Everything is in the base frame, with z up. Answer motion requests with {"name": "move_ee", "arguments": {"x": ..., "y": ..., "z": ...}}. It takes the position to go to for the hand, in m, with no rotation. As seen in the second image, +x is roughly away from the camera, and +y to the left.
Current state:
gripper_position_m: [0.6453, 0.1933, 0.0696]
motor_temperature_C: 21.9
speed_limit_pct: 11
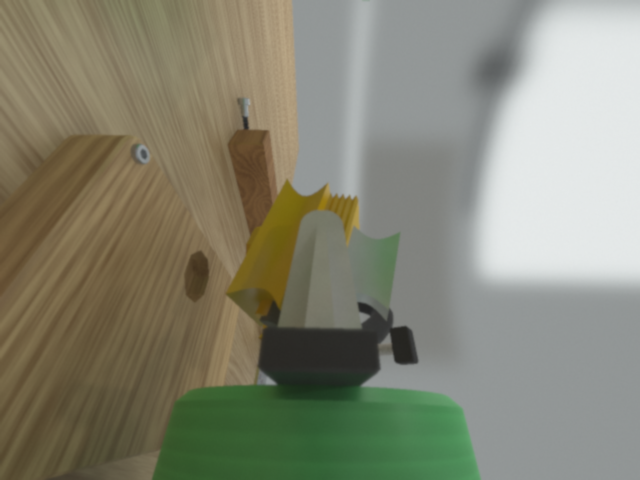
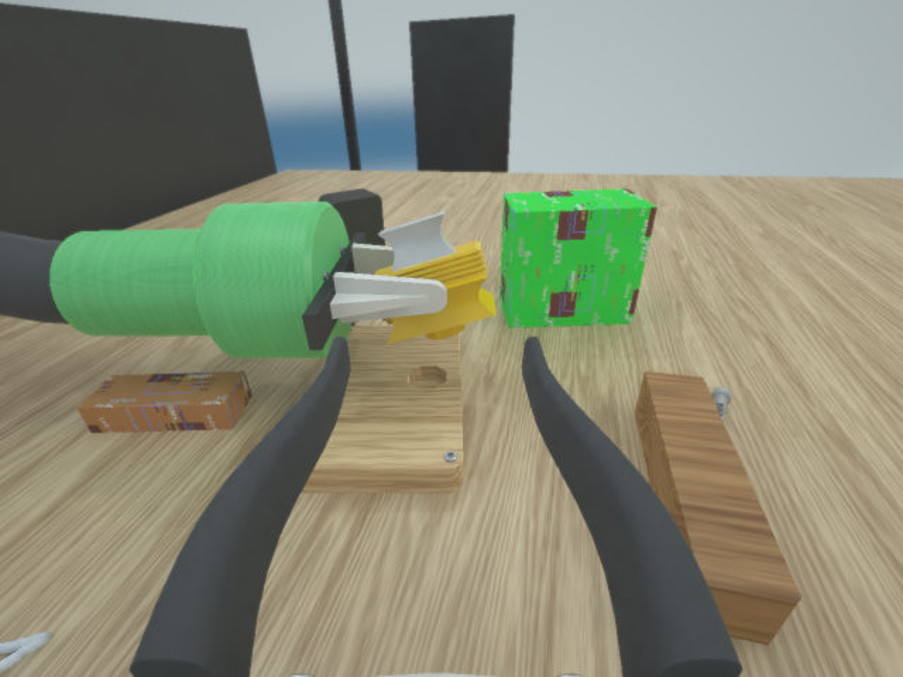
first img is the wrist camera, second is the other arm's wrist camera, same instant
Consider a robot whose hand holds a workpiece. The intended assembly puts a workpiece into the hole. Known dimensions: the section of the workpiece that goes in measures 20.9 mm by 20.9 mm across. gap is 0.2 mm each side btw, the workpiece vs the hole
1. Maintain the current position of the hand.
{"name": "move_ee", "arguments": {"x": 0.6453, "y": 0.1933, "z": 0.0696}}
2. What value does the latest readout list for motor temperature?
21.9 C
